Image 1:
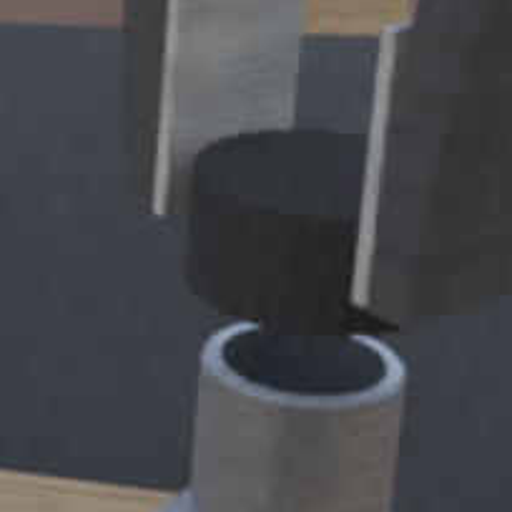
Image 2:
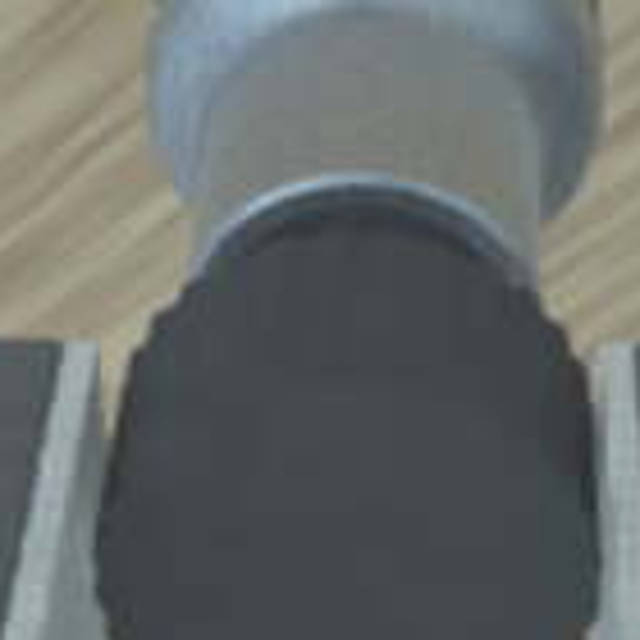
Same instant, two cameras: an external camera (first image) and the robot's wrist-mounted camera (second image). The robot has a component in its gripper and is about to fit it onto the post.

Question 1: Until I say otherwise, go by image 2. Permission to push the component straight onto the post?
Yes. It's lined up and straight, so push it straight on.
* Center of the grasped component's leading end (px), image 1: [311, 283]
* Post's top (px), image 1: [303, 359]
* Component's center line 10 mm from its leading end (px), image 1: [320, 187]
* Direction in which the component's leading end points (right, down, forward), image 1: [0.00, 0.94, 0.35]
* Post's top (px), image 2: [362, 327]
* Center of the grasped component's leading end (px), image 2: [357, 424]
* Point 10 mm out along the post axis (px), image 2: [356, 448]
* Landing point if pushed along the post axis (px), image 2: [362, 327]
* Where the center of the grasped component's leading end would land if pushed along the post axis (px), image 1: [303, 359]
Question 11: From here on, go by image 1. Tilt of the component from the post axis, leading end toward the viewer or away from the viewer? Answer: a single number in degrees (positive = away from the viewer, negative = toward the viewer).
0
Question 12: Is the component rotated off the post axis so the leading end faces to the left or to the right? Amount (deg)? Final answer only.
0 degrees
